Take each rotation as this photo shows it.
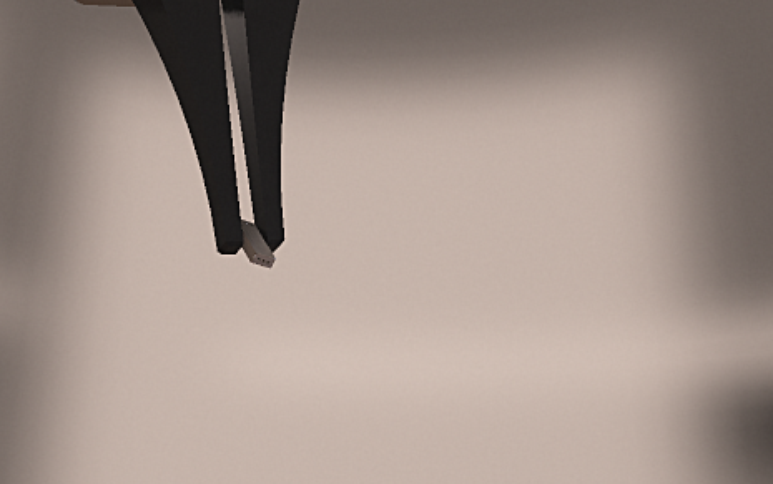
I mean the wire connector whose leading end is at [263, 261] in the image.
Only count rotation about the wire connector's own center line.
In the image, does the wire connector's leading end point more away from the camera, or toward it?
Toward

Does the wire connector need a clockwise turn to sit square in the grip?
No

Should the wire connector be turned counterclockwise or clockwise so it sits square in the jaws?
Counterclockwise
